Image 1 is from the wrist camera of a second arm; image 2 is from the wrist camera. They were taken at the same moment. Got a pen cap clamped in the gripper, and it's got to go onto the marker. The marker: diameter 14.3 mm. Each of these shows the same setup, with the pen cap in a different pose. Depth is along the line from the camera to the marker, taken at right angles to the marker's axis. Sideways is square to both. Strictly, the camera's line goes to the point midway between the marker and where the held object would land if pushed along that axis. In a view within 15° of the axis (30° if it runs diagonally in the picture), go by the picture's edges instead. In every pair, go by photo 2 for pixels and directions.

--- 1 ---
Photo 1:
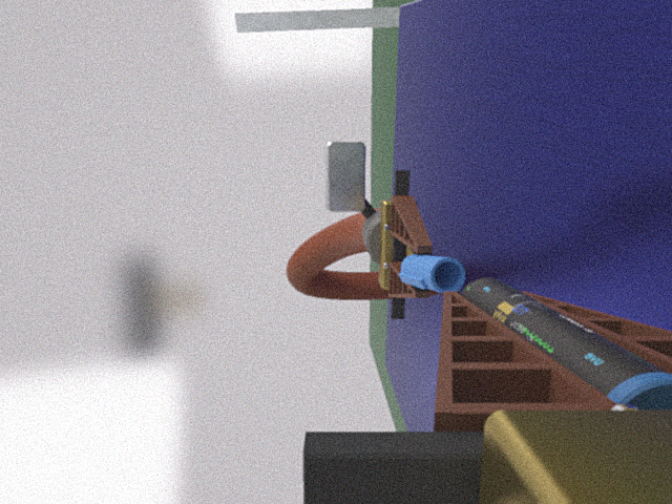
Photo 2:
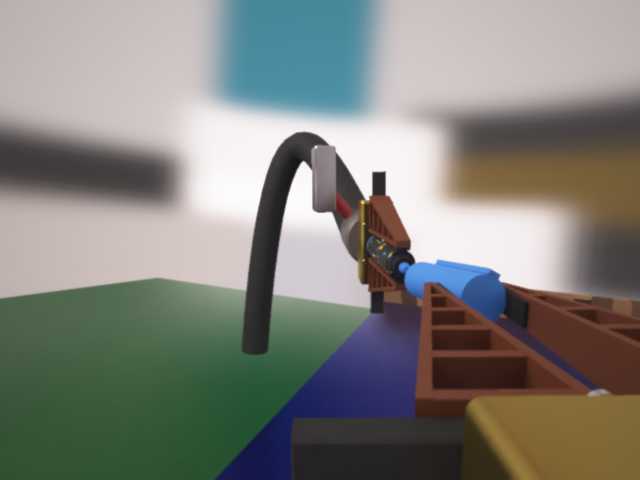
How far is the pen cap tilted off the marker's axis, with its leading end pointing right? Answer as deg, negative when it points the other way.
-8.2

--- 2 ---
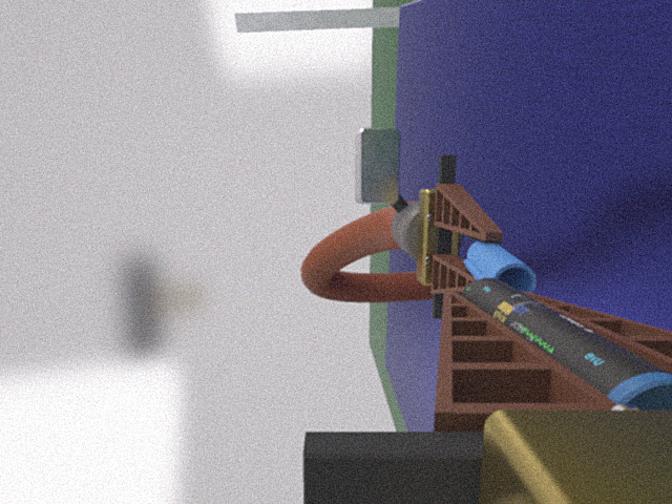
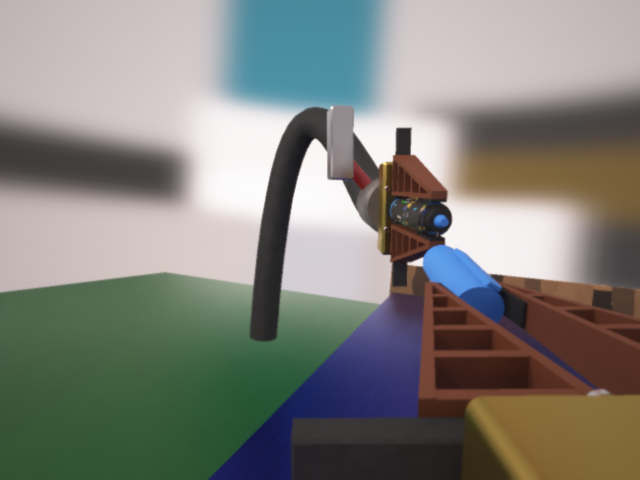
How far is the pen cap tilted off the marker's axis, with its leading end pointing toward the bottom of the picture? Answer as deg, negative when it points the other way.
-8.5

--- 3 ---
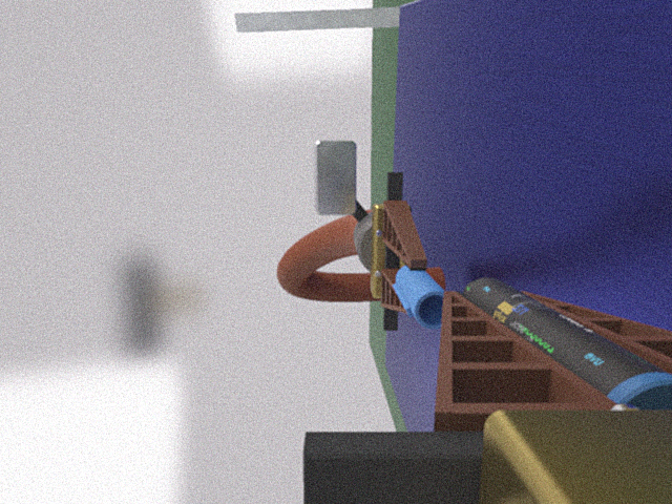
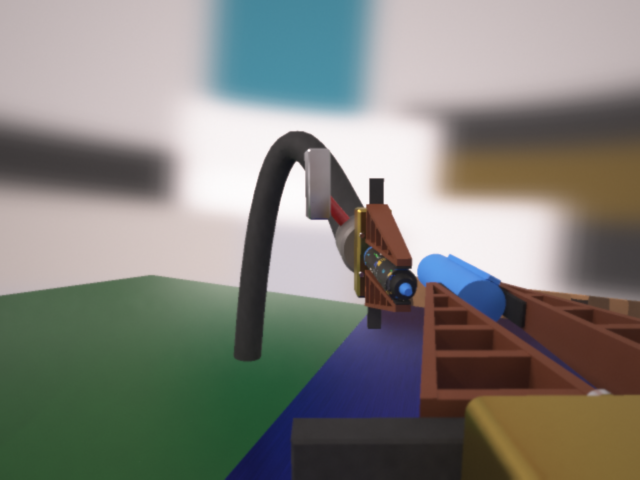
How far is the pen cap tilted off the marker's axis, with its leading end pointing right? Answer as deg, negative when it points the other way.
1.8
